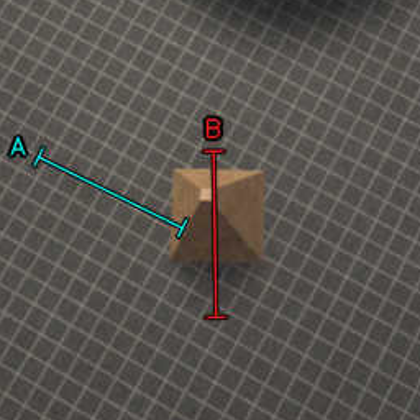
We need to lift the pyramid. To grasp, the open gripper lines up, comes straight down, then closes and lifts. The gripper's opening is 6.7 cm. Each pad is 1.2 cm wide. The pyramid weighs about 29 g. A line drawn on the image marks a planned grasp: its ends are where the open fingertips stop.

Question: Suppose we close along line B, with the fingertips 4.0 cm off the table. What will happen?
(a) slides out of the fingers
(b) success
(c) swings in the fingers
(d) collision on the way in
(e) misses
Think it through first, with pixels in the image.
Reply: Open fingertips: (213, 151) and (216, 317)
Way in: clear.
The fingers overlap it by 2.7 cm from their tips.
Width at the pads: 1.9 cm
Once gripped, the pads press on it about 15° from head-on.
Weight: about 29 g
Center of mass: (215, 210), 0.1 cm horizontally from the middle of where it's gripped
The pads can hold that.
Answer: b
